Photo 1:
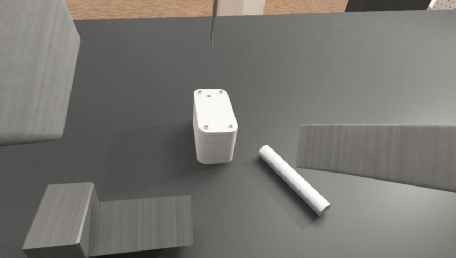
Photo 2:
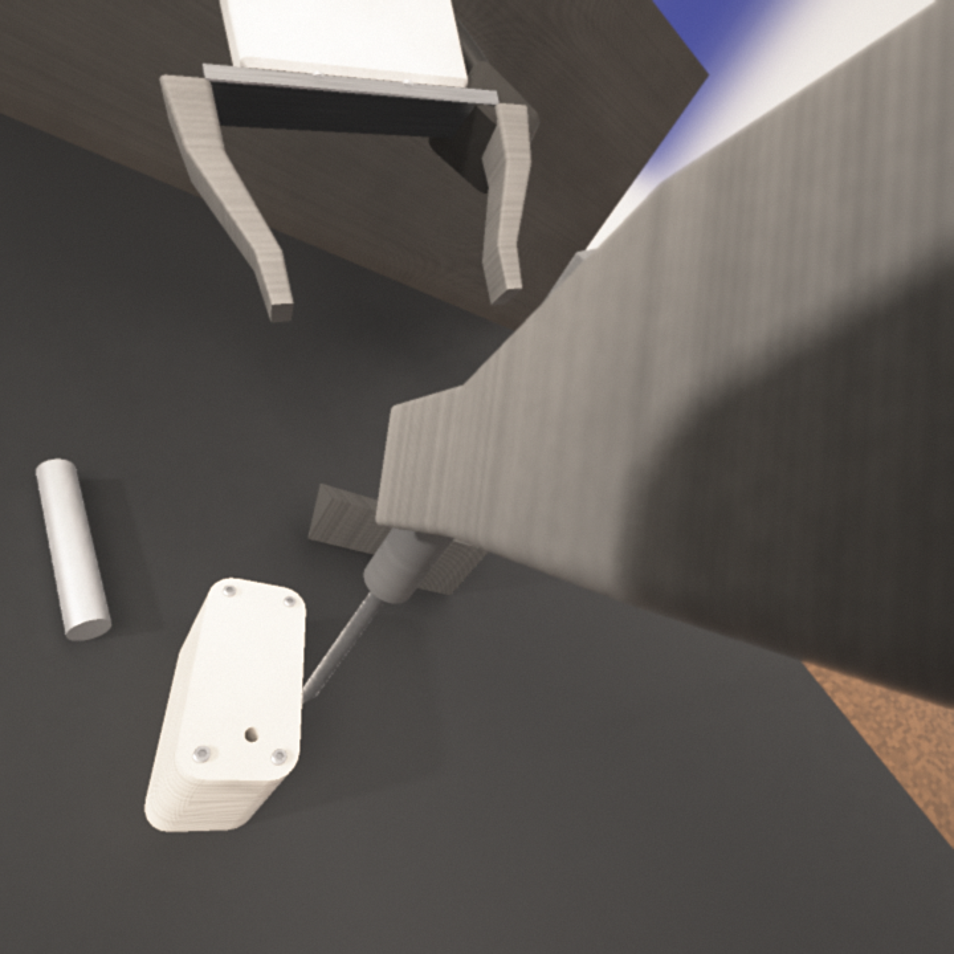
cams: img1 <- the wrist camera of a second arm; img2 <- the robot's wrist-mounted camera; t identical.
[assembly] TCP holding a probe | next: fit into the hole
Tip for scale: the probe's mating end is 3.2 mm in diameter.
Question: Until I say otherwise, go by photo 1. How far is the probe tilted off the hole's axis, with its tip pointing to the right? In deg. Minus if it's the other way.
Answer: -1

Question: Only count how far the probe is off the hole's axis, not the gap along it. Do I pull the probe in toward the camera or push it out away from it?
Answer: Pull it in toward the camera, 11.4 mm.

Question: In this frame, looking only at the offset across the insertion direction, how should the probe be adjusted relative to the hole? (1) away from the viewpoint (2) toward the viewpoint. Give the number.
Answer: 2

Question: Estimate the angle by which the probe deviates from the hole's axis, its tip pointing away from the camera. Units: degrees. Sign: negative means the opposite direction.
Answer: 2

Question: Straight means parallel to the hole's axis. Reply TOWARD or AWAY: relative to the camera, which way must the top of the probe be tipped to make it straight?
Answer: AWAY
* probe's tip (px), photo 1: [211, 47]
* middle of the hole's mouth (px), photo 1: [208, 95]
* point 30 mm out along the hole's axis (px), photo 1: [211, 64]
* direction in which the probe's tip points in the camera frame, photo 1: [-0.12, 0.75, 0.66]
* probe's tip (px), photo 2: [301, 703]
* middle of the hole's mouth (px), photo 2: [252, 734]
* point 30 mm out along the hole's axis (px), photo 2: [294, 676]
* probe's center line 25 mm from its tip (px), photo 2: [350, 634]
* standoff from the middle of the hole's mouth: 39.4 mm
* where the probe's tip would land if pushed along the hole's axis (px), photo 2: [241, 780]
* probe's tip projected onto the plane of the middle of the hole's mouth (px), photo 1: [208, 89]
